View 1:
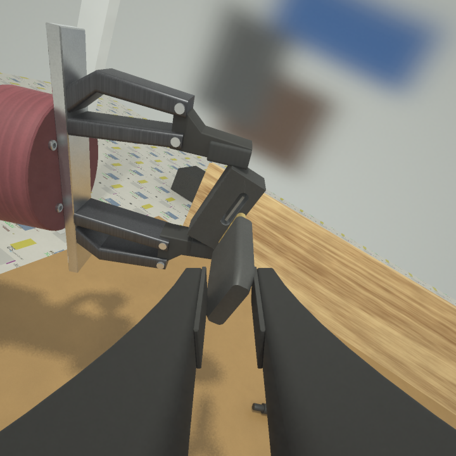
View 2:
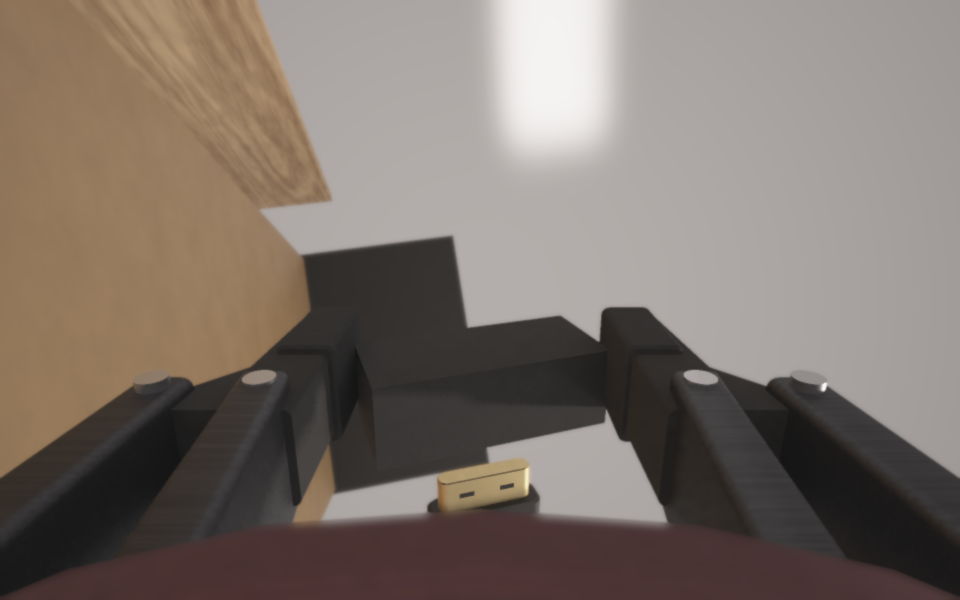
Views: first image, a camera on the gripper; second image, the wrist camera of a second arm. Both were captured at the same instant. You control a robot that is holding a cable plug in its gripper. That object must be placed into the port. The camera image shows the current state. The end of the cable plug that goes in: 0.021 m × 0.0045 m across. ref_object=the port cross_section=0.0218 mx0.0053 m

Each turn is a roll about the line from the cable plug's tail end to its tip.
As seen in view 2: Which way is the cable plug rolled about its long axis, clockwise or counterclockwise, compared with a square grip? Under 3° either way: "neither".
Counterclockwise

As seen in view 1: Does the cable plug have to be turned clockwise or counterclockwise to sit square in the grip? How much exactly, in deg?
Counterclockwise, 30°

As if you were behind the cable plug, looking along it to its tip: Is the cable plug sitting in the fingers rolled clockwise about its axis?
Yes

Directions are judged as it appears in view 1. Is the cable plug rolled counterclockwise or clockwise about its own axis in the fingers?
Clockwise
